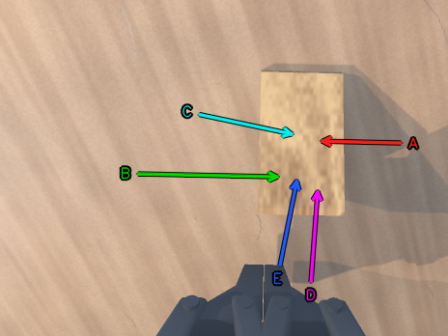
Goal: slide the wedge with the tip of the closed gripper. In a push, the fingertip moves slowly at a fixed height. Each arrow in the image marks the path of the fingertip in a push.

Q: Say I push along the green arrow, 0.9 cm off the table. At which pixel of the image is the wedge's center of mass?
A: (299, 150)

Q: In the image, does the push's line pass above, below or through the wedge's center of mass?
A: Below it

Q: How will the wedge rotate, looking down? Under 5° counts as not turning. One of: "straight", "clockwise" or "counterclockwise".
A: counterclockwise
